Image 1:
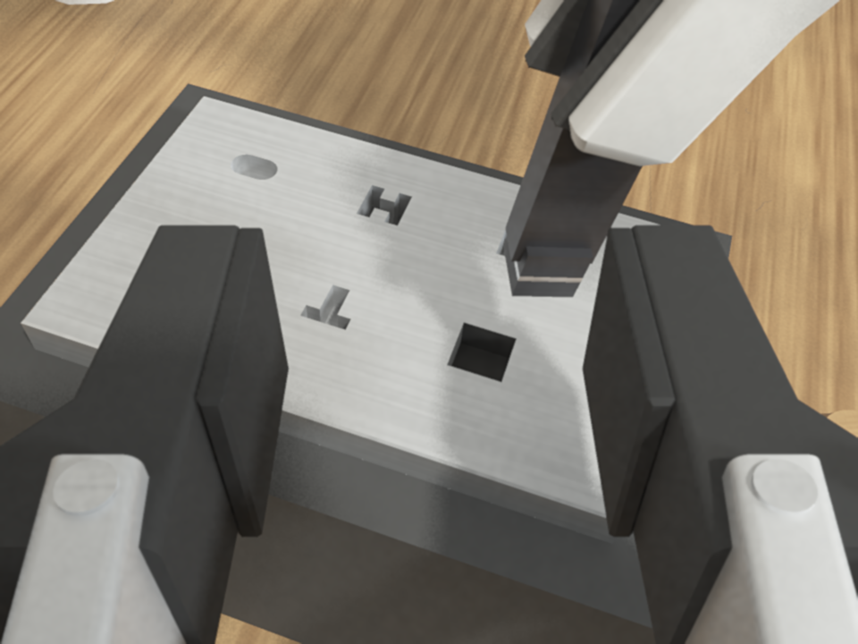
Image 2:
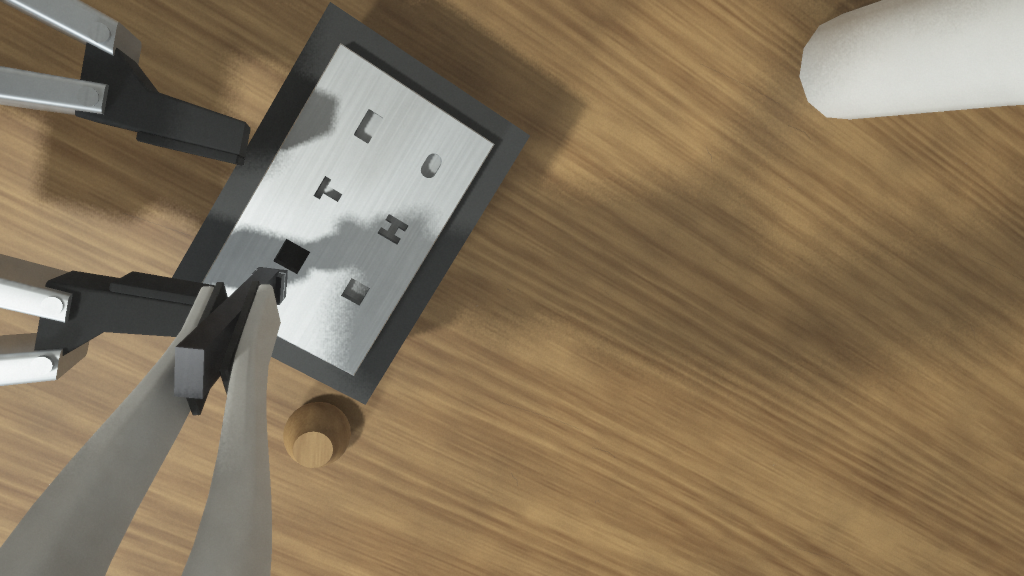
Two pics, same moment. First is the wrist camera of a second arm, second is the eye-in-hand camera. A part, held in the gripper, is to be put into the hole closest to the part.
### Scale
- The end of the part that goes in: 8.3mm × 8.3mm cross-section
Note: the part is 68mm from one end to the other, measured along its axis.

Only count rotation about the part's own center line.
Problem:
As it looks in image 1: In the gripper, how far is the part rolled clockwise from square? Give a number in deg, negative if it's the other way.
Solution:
9
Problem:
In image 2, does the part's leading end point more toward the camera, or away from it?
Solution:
Away
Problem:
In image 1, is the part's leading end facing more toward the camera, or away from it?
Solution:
Away
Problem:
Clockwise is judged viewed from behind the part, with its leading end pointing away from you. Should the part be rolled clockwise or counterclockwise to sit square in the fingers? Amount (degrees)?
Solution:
9° counterclockwise
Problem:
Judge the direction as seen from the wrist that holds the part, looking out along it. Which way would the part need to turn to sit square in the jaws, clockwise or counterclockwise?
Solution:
Counterclockwise
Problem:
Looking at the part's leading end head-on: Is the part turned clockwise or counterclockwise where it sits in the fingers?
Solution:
Counterclockwise
